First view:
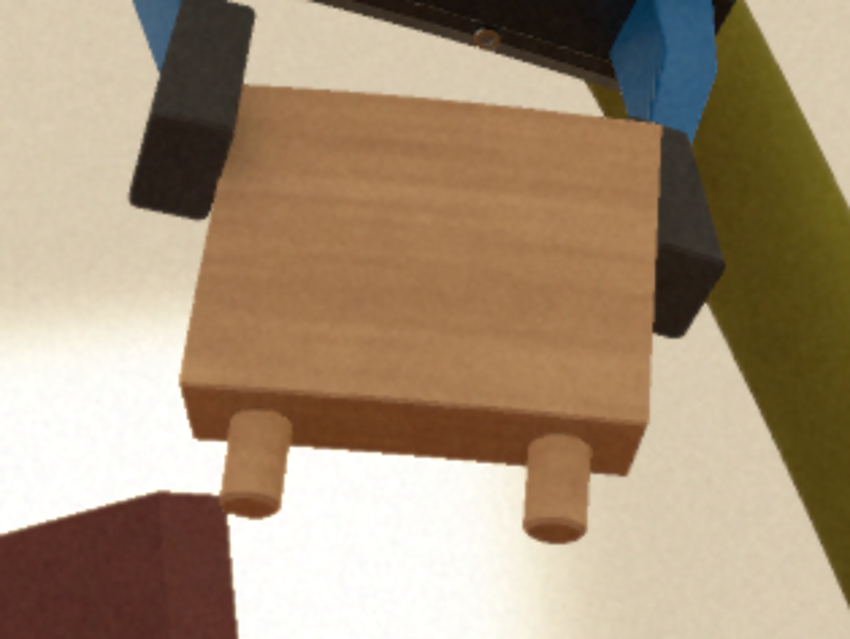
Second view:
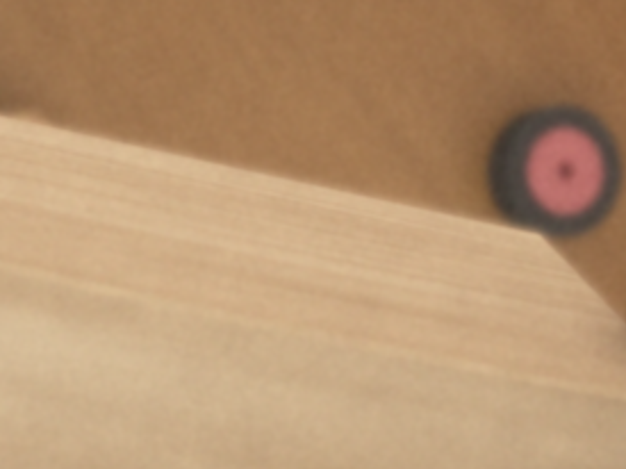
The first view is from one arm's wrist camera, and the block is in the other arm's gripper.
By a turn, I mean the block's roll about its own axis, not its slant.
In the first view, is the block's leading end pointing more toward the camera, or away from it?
Toward
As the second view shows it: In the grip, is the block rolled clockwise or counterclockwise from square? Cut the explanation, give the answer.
Clockwise
